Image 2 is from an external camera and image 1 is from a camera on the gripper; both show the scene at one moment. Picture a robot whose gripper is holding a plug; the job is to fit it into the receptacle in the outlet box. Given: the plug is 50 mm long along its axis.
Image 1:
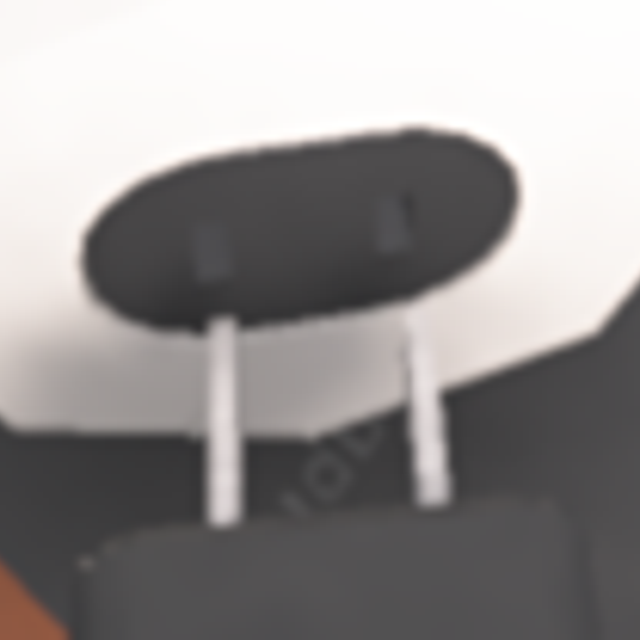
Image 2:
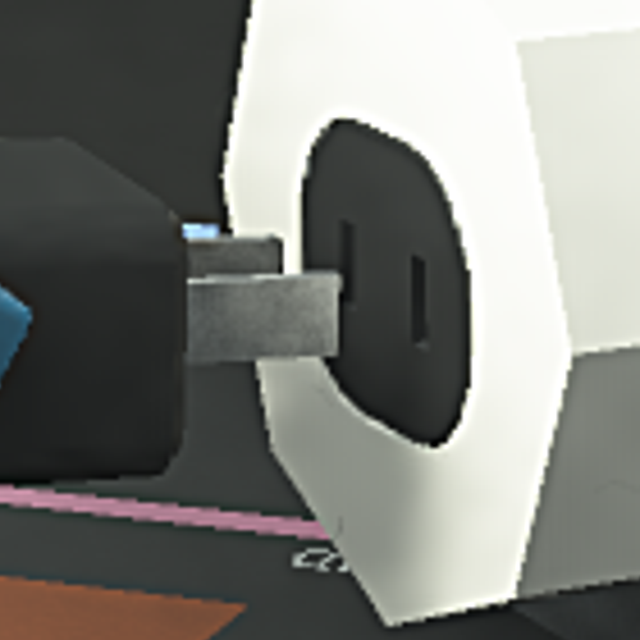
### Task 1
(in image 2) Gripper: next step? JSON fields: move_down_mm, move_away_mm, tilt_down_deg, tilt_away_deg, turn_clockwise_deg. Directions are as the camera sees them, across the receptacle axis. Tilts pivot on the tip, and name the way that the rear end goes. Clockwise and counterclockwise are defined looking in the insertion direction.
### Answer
{"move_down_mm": -0.1, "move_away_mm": 0.3, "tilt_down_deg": 4, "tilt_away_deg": -3, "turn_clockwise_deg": 0}
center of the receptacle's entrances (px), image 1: (304, 237)
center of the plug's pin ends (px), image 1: (320, 335)
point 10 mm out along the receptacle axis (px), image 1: (322, 391)
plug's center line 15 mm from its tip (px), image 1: (332, 591)
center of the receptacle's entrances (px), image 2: (382, 283)
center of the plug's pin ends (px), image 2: (309, 293)
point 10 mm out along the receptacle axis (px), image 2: (268, 298)
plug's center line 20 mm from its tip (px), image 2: (65, 306)
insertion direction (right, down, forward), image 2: [0.86, -0.16, 0.48]
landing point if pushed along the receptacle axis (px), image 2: (384, 283)
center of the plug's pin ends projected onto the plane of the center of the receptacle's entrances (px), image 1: (308, 236)
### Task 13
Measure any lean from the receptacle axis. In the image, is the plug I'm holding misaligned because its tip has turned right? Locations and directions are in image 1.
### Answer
Yes
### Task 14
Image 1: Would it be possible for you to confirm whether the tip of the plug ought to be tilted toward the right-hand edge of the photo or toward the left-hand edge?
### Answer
It ought to be tilted toward the left-hand edge.
